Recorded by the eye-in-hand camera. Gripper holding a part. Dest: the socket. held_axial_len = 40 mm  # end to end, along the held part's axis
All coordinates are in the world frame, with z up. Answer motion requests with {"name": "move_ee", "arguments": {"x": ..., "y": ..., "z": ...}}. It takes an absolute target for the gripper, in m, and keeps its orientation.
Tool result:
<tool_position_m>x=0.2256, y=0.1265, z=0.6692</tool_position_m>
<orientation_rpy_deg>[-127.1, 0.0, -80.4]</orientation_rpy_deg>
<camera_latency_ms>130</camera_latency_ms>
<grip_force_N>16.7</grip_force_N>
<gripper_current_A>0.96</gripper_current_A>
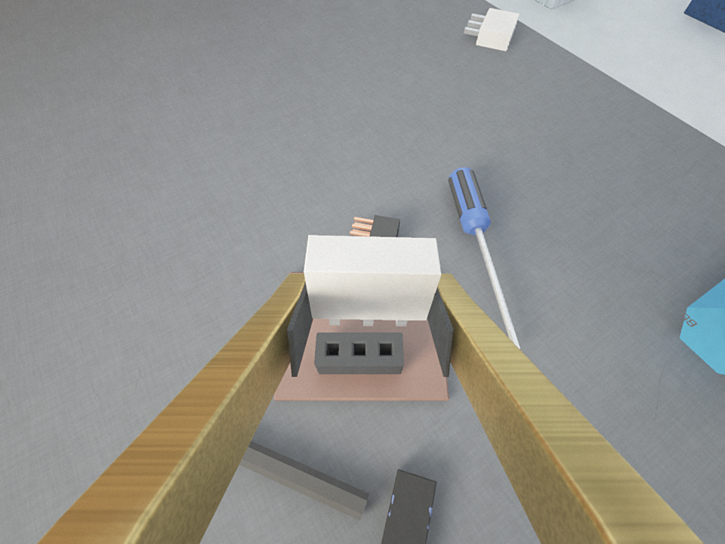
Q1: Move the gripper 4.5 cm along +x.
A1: {"name": "move_ee", "arguments": {"x": 0.2706, "y": 0.1265, "z": 0.6692}}
